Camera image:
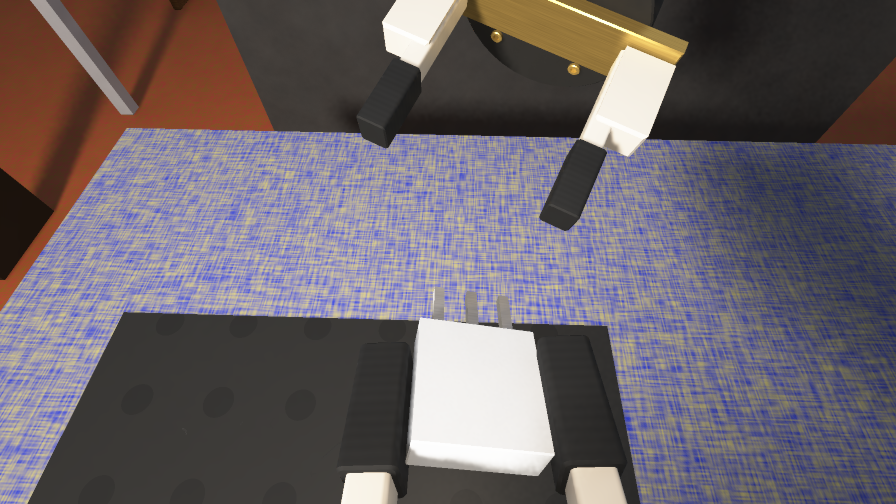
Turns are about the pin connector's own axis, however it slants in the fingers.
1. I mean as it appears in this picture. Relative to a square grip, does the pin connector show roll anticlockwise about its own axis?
no

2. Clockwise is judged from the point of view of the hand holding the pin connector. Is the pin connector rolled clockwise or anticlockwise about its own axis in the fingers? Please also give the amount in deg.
15° clockwise

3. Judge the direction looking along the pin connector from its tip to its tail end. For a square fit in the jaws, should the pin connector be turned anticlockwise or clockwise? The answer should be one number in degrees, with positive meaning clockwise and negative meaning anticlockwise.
15

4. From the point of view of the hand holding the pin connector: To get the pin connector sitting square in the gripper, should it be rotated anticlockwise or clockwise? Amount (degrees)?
15° anticlockwise
